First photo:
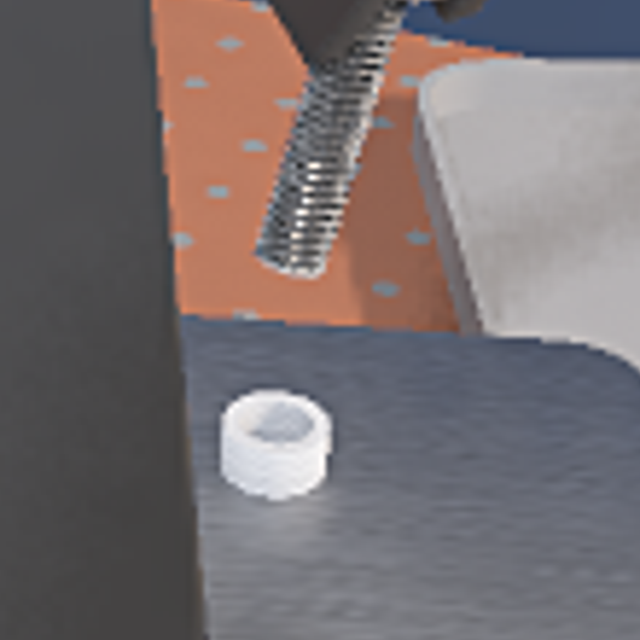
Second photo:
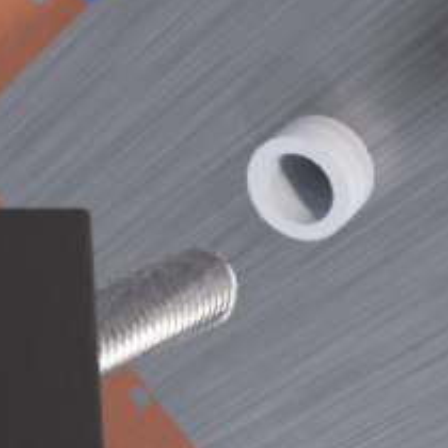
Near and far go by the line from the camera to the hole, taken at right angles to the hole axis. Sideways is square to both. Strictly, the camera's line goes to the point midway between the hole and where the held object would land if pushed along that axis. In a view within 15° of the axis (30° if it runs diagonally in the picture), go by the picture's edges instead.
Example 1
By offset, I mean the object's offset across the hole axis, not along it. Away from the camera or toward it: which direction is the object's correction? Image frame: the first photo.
Away from the camera.
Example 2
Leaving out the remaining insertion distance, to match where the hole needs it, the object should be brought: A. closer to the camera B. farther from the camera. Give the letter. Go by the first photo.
B
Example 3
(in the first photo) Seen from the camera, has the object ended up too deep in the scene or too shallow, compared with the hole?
Too shallow
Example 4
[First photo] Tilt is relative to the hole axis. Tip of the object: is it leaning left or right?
Left.
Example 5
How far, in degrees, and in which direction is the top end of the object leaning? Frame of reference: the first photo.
11.3° to the right
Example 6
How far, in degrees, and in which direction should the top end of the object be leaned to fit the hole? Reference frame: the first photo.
11.3° to the left
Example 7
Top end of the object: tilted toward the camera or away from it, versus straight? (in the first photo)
Away
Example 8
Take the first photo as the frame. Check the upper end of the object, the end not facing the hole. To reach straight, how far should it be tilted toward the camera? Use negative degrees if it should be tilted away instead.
11.9°
